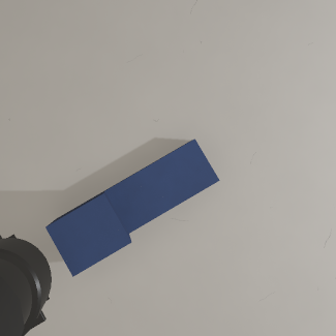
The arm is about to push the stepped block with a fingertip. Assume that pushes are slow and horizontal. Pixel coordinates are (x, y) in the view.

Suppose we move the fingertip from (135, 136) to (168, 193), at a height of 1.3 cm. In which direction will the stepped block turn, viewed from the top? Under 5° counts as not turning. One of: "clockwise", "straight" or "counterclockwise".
clockwise
